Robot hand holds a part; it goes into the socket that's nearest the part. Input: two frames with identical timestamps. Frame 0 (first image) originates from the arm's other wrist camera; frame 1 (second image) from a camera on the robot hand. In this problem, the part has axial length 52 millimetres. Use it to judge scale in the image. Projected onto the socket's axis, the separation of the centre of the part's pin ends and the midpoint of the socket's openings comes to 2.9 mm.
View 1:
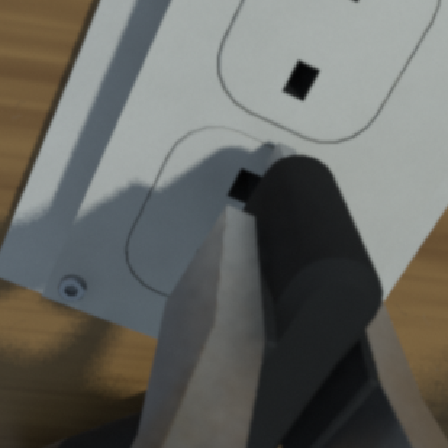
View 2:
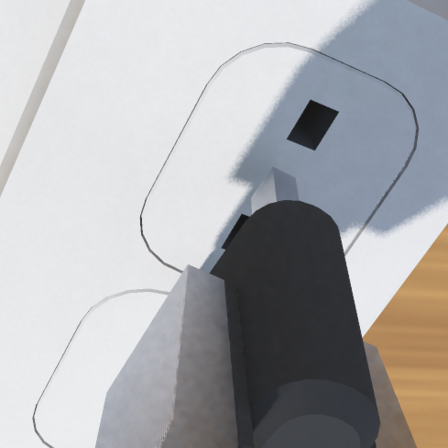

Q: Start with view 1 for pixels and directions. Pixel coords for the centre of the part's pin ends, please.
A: (252, 200)

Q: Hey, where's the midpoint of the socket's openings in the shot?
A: (222, 227)

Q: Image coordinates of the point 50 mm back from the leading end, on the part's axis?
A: (284, 372)

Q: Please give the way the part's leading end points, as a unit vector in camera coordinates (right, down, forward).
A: [-0.12, -0.41, 0.90]

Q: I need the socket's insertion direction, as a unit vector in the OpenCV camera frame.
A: [-0.03, -0.38, 0.92]

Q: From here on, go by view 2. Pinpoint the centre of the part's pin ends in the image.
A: (236, 238)

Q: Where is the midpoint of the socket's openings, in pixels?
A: (277, 182)

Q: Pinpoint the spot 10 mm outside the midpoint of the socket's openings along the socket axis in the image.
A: (287, 220)

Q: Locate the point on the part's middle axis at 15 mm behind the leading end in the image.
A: (238, 300)

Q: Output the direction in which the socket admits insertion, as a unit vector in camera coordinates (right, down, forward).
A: [-0.12, -0.55, 0.83]

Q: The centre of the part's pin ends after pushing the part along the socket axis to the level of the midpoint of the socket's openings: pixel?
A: (234, 227)

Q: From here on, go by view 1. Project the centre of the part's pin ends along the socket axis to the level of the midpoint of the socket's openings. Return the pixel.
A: (252, 193)

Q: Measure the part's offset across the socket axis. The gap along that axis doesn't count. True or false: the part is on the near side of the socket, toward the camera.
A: True

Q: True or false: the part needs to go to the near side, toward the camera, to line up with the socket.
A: False

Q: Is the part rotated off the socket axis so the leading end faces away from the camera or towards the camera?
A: towards

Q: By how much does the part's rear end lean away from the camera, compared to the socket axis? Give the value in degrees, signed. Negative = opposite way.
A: +2

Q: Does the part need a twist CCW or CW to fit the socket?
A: It needs a 3° twist CCW.

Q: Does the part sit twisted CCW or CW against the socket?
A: It sits twisted 3° CW.

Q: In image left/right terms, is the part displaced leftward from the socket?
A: No

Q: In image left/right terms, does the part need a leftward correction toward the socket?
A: Yes

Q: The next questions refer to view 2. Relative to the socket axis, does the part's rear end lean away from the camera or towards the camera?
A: towards

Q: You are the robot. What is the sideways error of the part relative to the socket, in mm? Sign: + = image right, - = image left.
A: -8 mm

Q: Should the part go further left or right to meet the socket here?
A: right
